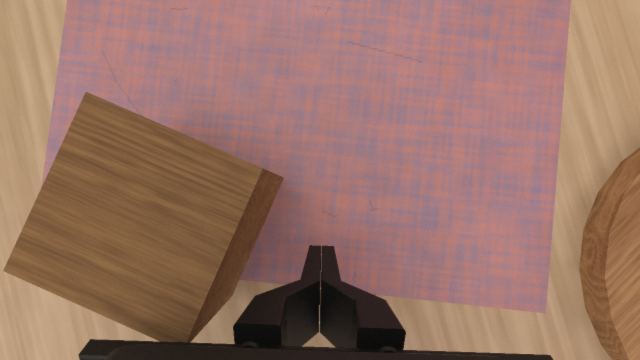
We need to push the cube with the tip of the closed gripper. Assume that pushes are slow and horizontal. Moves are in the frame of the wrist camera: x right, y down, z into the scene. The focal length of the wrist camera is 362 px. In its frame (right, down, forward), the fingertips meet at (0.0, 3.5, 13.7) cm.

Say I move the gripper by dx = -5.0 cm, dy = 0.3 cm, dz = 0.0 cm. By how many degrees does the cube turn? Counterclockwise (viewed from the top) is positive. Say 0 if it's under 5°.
-43
